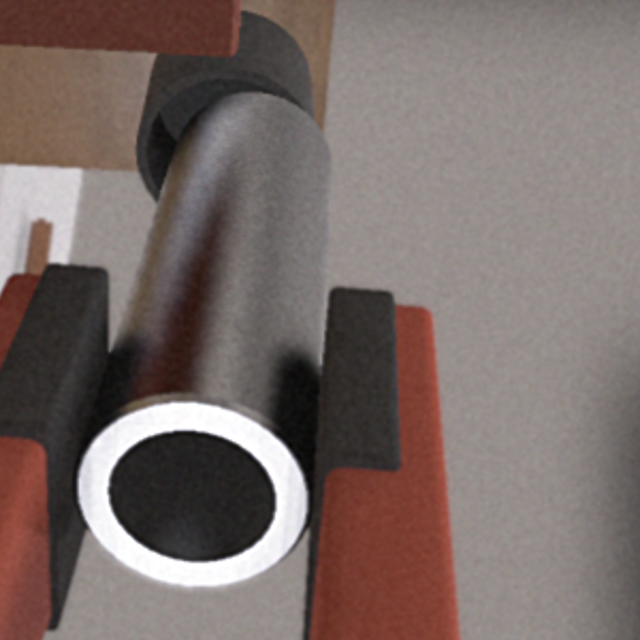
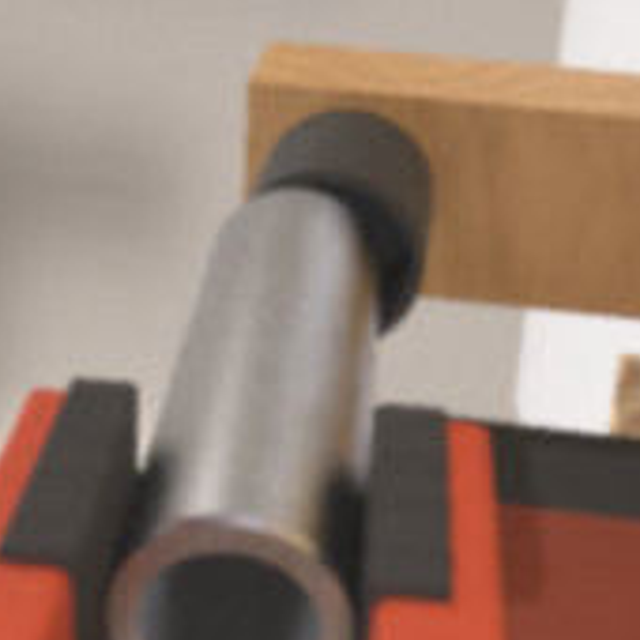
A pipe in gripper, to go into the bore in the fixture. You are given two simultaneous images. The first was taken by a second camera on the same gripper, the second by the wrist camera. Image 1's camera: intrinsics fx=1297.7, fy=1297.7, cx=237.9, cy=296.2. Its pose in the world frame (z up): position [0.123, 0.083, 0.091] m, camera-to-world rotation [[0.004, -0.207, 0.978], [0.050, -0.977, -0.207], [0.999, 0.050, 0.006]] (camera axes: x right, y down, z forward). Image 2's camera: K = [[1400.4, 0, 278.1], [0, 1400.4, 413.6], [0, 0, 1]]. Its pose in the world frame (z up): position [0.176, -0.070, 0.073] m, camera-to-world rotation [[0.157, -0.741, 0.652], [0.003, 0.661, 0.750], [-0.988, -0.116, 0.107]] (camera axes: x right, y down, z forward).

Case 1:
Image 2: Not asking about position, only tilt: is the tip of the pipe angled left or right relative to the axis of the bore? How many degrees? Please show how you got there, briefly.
Tip at (294, 271)
50 mm back along its center line: (258, 463)
If it were straight, that would be at (228, 459)
The difference has a component of 29.9 px right
At about 9.3 px/mm, that's 29.9 / 9.3 = 3.2 mm
Its rear end leans asin(3.2 / 50) = 4° that way, so its tip points left
Answer: 4° left

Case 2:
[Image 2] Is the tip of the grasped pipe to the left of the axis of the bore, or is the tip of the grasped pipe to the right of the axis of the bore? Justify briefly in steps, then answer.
Tip at (294, 271), bore at (326, 263)
Gap along the axis ≈ 4.0 mm
Pushed straight in, it lands at (298, 259)
Its miss has a component of 28.1 px left
Scale that way ≈ 7.12 px/mm
Offset = 28.1 / 7.12 = 3.9 mm
Answer: left
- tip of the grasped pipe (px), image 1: (252, 167)
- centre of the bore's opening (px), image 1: (226, 154)
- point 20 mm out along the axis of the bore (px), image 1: (222, 214)
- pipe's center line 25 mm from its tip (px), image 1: (238, 245)
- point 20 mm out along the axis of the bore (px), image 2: (307, 326)
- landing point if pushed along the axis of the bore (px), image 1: (252, 156)
